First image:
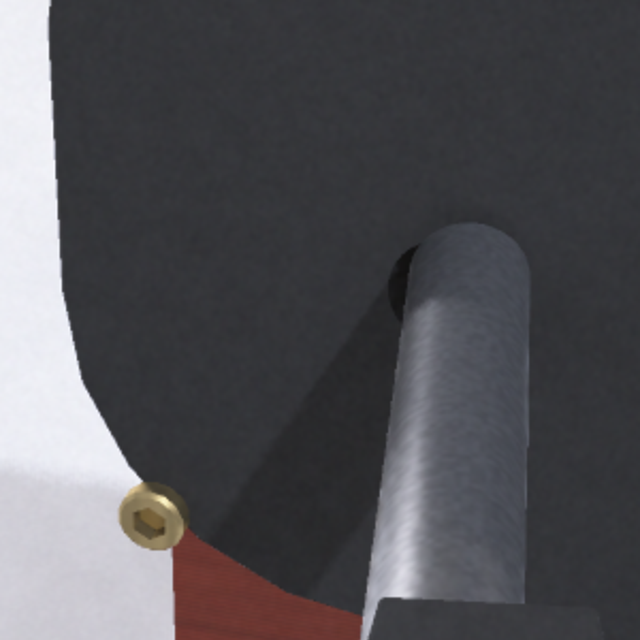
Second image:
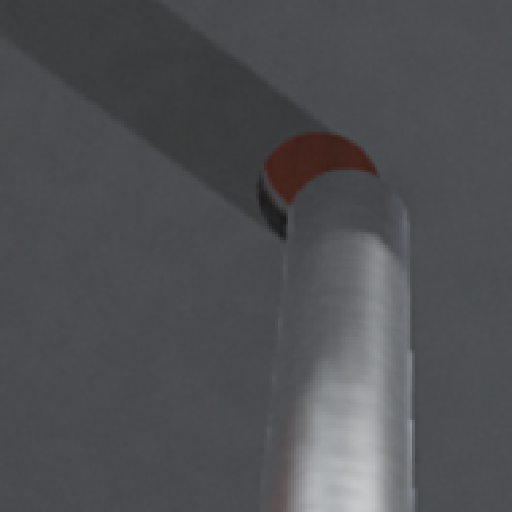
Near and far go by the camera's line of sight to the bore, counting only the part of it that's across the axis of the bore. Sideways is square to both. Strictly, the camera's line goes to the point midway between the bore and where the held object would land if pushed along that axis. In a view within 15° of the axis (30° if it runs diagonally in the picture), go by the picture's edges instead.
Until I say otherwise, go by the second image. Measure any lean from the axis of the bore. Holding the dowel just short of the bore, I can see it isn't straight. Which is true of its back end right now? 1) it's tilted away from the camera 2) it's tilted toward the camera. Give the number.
1

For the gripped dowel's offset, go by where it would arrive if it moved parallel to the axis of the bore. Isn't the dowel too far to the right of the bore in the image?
Yes

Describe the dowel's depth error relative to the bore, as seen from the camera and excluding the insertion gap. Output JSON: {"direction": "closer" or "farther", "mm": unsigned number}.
{"direction": "farther", "mm": 2}

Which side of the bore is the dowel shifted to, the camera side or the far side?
The far side, 2 mm.
